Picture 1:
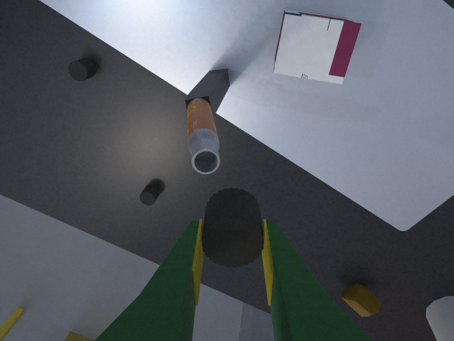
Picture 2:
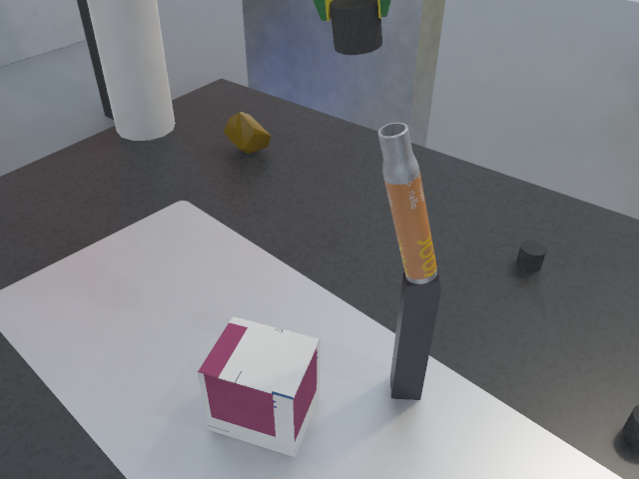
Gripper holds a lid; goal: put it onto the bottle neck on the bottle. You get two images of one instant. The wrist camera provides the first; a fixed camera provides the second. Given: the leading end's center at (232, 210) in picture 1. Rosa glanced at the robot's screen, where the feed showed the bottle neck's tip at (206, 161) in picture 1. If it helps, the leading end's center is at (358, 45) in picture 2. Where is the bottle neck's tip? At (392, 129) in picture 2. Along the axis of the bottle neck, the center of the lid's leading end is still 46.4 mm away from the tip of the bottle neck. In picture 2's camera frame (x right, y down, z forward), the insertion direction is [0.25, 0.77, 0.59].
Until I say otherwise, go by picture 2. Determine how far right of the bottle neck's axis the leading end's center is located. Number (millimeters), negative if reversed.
-8
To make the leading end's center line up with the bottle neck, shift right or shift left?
right
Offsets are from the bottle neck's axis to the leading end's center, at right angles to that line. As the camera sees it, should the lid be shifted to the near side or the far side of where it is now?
the near side
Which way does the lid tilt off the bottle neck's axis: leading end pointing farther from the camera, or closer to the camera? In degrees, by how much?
farther, 1°
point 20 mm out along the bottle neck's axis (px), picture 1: (208, 179)
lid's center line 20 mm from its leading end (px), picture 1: (232, 242)
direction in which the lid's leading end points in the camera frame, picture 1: [0.01, -0.46, 0.89]
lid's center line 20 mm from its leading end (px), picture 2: (354, 3)
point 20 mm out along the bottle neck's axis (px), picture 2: (385, 94)
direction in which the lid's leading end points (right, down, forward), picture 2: [0.12, 0.77, 0.62]
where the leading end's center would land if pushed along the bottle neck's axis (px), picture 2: (376, 130)
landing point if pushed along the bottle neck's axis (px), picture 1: (221, 163)
